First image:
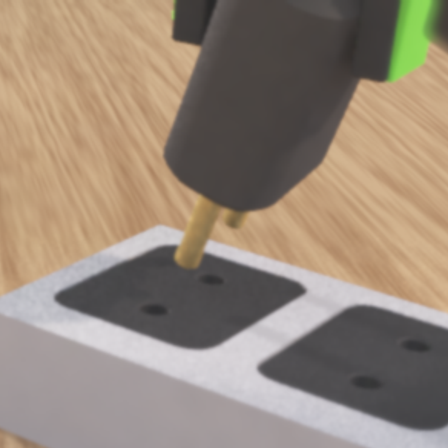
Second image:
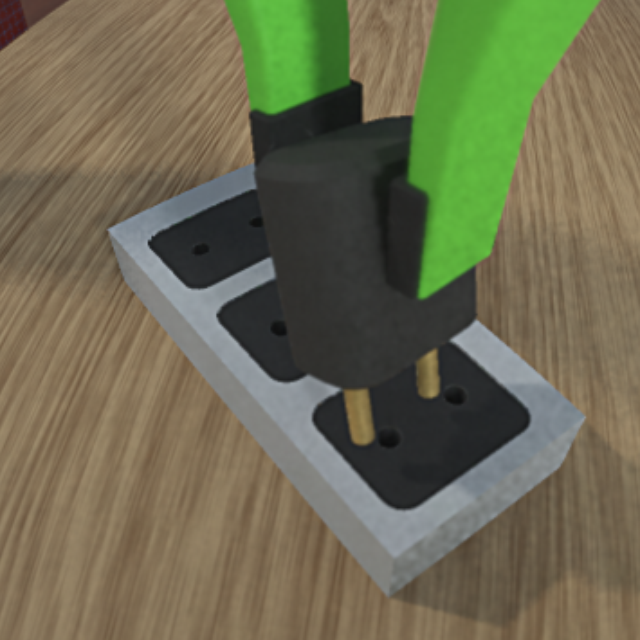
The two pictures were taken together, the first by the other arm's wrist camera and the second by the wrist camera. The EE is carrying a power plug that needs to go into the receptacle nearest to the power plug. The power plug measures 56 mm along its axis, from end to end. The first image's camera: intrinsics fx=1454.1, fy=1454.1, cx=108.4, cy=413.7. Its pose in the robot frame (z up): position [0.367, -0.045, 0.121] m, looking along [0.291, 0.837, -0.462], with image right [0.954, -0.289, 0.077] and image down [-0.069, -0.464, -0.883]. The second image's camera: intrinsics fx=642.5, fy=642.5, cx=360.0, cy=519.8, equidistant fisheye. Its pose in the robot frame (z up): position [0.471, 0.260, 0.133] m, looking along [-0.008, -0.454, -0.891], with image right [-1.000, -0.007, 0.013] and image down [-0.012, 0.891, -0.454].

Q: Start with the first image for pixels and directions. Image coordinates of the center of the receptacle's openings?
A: (183, 292)

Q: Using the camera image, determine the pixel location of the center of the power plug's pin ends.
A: (209, 242)

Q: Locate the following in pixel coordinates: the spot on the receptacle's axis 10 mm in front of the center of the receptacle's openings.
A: (189, 240)

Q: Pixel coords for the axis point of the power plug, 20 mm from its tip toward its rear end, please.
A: (248, 149)

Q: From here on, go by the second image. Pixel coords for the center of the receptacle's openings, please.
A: (423, 415)

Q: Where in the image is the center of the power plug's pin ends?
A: (397, 415)

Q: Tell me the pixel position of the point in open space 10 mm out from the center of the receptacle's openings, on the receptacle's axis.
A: (428, 386)

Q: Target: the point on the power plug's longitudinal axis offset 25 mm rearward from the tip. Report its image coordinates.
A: (384, 304)

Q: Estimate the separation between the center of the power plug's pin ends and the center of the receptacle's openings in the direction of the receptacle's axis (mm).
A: 7.2

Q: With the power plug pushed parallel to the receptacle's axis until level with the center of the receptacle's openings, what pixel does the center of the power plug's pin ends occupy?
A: (395, 435)

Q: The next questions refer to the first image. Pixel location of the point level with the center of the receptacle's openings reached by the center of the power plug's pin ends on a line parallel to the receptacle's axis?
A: (205, 279)

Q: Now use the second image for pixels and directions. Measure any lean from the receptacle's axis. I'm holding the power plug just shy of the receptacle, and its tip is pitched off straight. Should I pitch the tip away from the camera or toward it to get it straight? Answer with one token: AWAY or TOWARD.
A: AWAY

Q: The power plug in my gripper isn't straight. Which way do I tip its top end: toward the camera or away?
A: Toward the camera.

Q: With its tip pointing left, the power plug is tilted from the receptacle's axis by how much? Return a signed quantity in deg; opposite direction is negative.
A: -10

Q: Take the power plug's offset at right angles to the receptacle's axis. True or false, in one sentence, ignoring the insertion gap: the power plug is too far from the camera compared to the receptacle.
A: False, it is not too far from the camera.

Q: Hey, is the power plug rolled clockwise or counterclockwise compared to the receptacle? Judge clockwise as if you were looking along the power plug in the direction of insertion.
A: counterclockwise

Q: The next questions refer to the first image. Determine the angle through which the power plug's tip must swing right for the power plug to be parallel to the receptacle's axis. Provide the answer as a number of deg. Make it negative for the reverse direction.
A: 13

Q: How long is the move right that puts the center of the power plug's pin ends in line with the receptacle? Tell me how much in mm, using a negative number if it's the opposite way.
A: -3.6

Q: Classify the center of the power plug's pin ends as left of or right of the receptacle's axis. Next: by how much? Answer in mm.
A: 3.6 mm right
